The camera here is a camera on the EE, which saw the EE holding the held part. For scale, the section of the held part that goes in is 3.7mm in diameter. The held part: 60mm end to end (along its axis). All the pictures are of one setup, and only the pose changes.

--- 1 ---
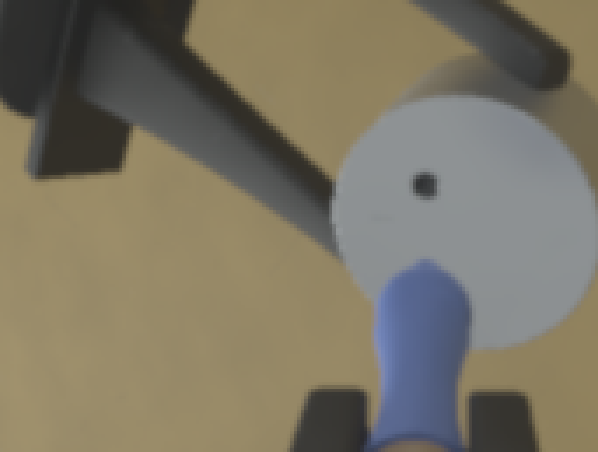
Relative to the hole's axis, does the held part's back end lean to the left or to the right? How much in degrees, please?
14° right

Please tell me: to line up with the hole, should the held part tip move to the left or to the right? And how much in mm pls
7.7 mm left

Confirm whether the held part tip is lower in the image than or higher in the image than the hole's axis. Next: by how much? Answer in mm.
0.0 mm
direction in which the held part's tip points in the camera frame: [-0.04, -0.25, 0.97]

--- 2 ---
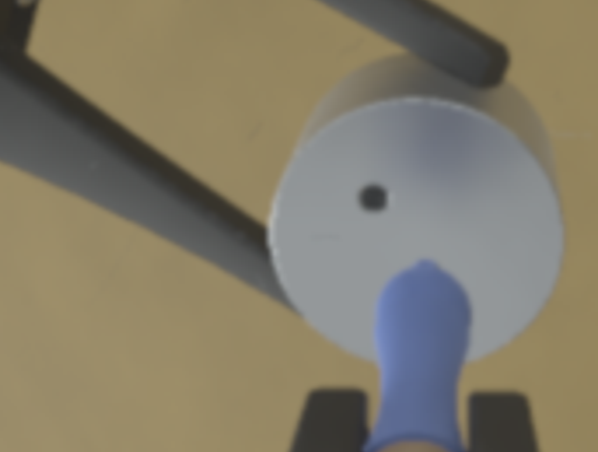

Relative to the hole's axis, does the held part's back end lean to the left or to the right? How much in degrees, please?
1° right

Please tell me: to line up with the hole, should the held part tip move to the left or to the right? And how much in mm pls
8.0 mm left

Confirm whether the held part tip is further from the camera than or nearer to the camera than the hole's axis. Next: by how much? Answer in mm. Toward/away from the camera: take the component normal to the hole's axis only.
1.8 mm further
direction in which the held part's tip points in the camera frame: [-0.04, -0.25, 0.97]

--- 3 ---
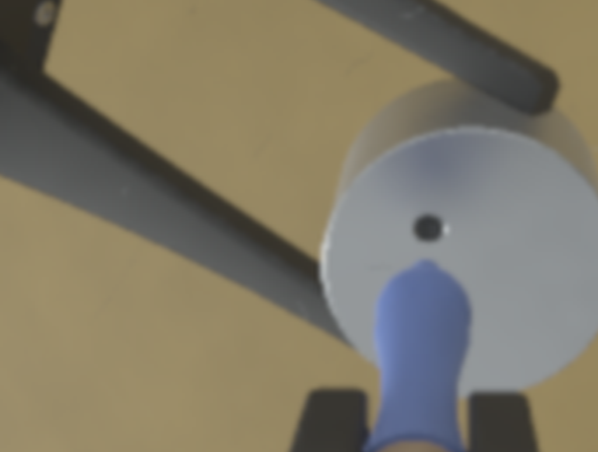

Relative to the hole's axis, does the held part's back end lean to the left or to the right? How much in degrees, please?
0°

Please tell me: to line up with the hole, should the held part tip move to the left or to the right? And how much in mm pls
0.0 mm

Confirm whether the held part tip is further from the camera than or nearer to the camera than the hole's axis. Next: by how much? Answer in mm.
0.0 mm

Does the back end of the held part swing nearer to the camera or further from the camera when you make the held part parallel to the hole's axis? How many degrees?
0°
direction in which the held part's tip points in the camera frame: [-0.04, -0.25, 0.97]

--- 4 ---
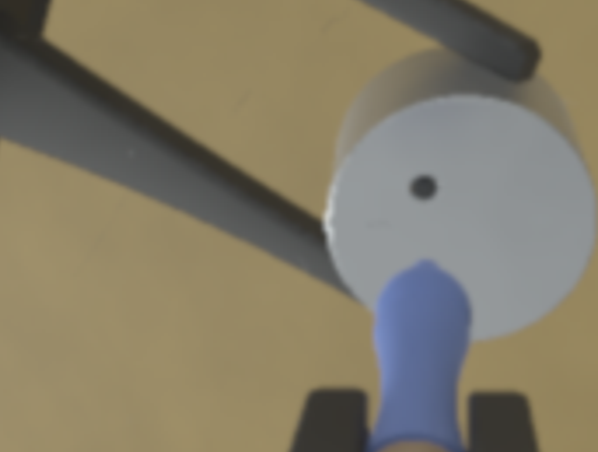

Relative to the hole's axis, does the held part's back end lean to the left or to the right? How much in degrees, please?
2° left

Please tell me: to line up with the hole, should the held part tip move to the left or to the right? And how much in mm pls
0.1 mm right

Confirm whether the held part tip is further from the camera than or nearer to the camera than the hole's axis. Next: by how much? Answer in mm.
1.9 mm nearer

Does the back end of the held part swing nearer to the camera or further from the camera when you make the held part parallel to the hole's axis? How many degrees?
3° further
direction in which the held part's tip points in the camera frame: [-0.04, -0.25, 0.97]

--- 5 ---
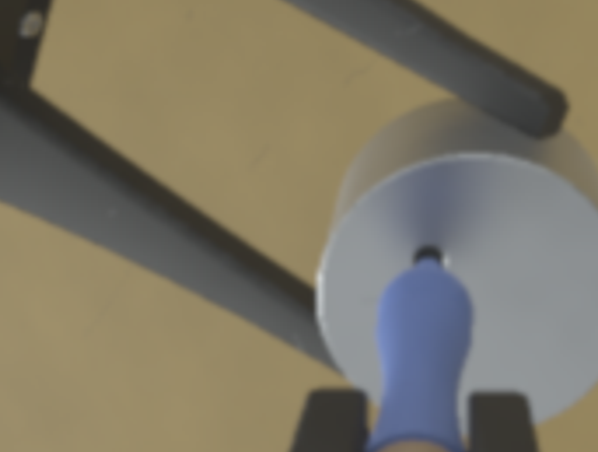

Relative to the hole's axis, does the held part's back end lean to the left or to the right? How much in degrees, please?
0°

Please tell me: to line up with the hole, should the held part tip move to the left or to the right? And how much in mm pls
0.0 mm

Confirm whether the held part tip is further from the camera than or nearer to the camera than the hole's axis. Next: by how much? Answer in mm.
0.0 mm

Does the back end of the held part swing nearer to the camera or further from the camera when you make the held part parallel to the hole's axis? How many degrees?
0°
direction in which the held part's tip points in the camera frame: [-0.03, -0.25, 0.97]

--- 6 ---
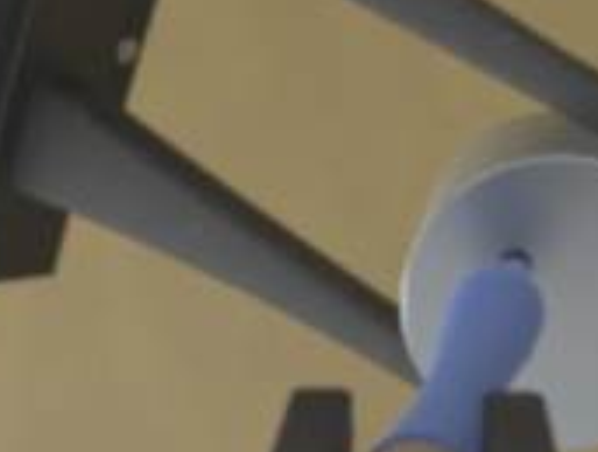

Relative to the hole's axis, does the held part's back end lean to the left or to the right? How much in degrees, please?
8° left

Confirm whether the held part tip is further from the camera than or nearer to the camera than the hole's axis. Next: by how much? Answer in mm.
0.0 mm

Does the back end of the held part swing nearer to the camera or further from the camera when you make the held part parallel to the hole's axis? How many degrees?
6° nearer
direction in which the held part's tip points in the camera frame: [0.19, -0.25, 0.95]

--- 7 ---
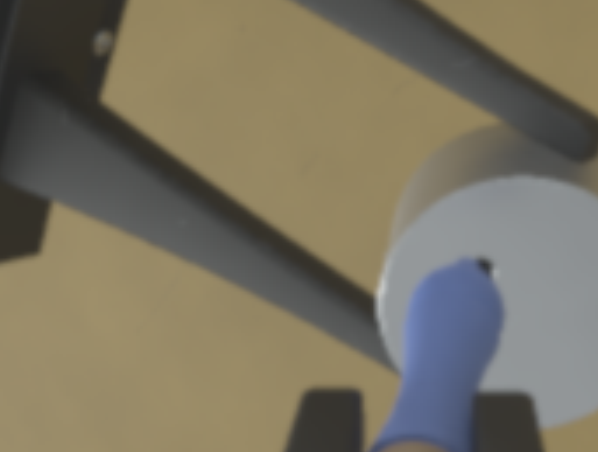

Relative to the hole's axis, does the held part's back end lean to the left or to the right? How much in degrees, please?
4° left

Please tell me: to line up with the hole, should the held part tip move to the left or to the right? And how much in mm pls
1.8 mm right

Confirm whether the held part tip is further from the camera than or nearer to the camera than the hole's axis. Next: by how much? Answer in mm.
8.8 mm nearer

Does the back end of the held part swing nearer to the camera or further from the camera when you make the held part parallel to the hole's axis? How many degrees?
1° nearer
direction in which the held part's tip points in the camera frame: [0.07, -0.26, 0.96]

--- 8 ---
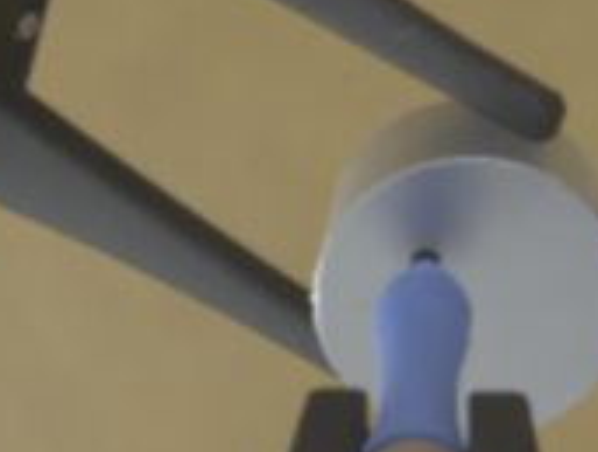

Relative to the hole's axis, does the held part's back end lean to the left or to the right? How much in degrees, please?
0°

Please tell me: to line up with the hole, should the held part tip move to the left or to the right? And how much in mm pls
0.0 mm

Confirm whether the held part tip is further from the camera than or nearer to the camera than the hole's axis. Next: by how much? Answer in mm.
0.0 mm

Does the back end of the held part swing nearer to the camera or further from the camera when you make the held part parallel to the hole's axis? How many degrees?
0°
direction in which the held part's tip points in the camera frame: [-0.04, -0.25, 0.97]
